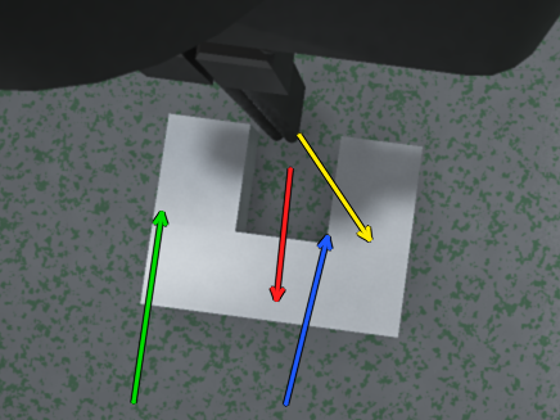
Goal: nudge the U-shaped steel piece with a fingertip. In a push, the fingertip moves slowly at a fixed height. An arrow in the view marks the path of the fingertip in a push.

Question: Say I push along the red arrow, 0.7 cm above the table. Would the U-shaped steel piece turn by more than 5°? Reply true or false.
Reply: false
